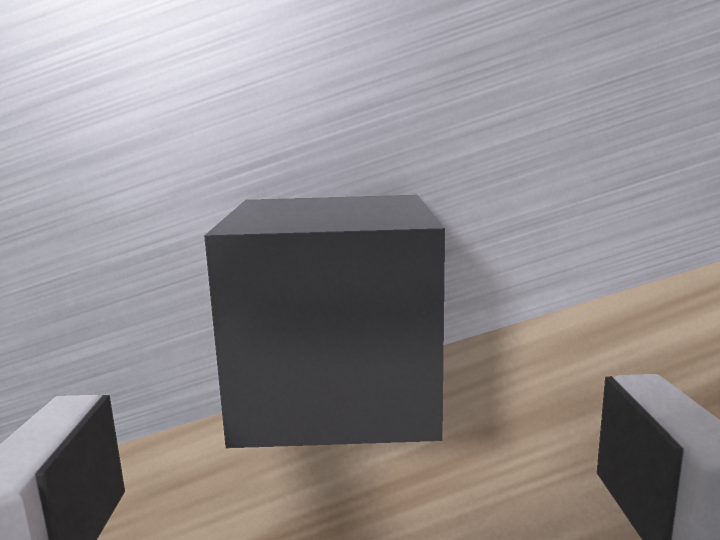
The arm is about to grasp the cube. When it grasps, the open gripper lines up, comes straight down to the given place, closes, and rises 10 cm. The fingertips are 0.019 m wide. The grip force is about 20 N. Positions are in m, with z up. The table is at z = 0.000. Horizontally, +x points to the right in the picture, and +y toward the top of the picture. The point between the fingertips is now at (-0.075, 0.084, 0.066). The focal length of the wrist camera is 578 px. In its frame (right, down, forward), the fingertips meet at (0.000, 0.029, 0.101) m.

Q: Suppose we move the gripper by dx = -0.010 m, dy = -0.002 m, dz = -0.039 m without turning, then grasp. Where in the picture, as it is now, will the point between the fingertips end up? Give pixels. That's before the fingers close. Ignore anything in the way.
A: (316, 353)

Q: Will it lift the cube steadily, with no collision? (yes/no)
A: yes
